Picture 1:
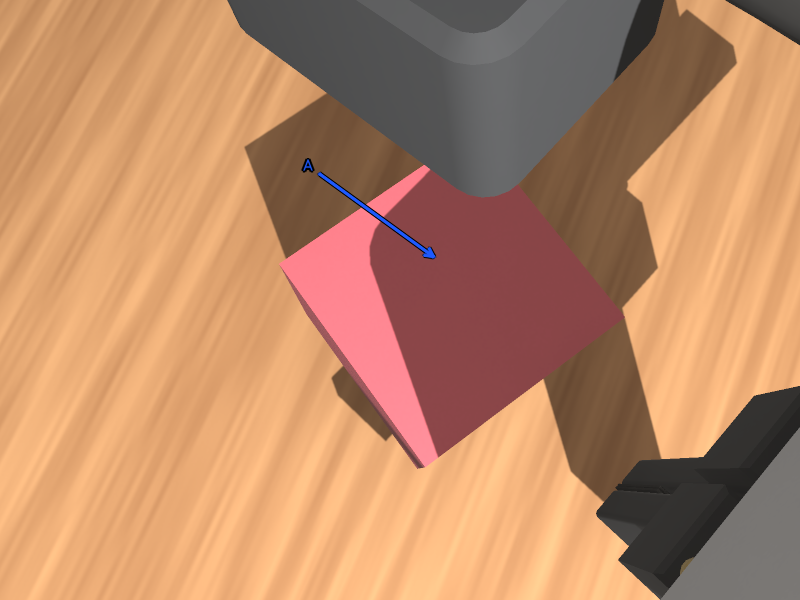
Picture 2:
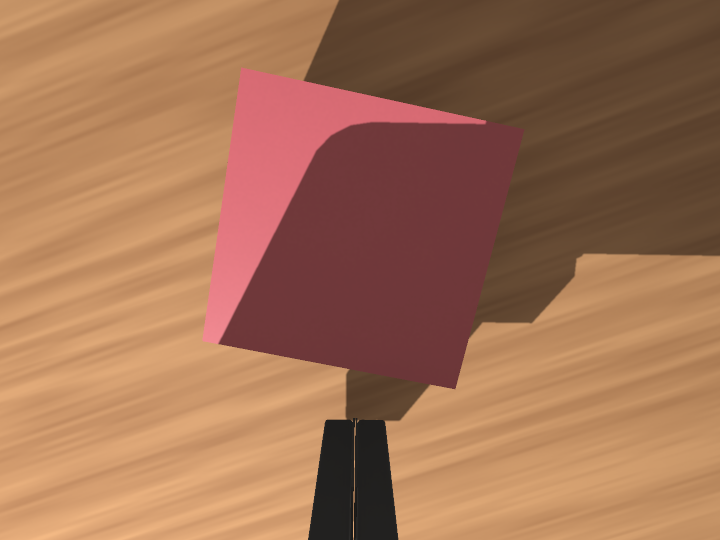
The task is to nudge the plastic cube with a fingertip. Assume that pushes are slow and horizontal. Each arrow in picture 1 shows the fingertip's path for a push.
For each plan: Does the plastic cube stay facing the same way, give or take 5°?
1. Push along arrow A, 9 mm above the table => No.
